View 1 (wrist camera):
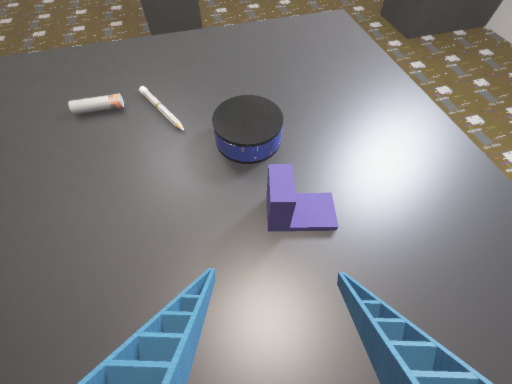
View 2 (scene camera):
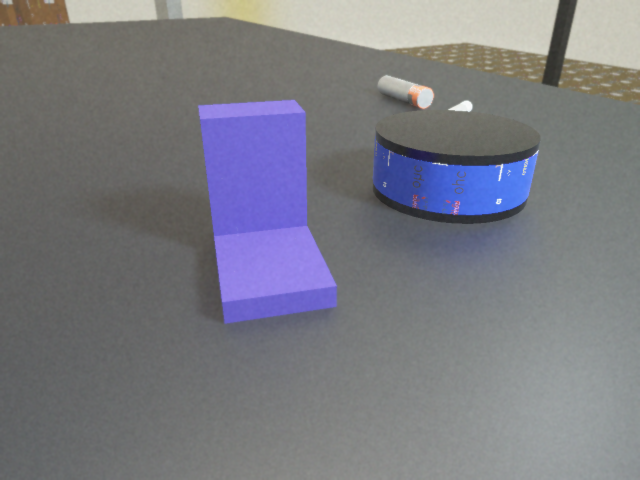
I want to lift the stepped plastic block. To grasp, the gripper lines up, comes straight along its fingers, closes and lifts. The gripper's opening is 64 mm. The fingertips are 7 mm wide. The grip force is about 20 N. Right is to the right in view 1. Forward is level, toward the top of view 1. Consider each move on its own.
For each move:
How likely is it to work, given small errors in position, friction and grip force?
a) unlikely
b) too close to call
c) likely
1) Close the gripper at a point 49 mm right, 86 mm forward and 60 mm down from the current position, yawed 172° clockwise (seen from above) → a
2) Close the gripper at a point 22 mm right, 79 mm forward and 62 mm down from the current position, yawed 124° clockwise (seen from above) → a
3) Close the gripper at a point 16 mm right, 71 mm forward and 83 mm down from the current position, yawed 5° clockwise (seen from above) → a
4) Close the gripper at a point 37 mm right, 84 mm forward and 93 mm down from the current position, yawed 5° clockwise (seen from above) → a
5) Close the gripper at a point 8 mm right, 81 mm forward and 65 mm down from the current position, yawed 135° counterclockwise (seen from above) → b
